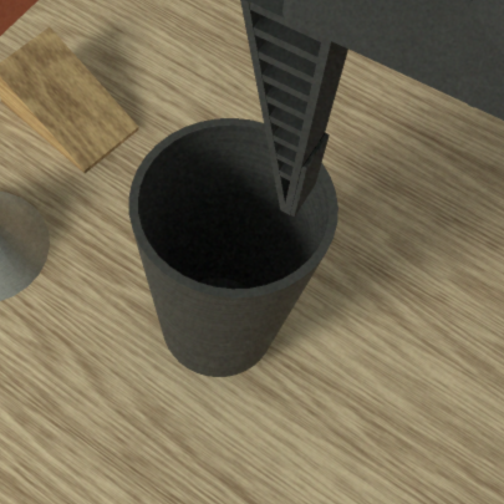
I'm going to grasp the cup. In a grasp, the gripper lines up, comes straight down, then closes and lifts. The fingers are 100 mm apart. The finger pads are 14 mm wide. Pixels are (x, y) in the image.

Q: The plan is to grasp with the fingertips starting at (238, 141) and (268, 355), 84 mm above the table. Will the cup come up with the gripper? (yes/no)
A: yes
